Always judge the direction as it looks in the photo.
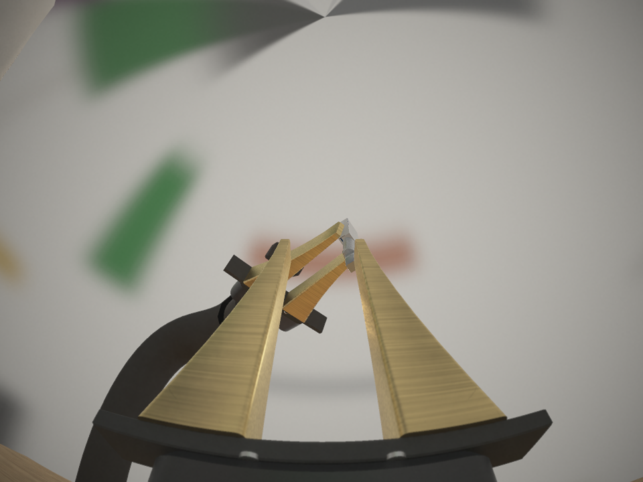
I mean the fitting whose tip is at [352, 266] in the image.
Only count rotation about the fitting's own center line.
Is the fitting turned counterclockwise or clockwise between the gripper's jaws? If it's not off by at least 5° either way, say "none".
Clockwise

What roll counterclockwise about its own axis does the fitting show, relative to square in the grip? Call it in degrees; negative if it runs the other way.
-17
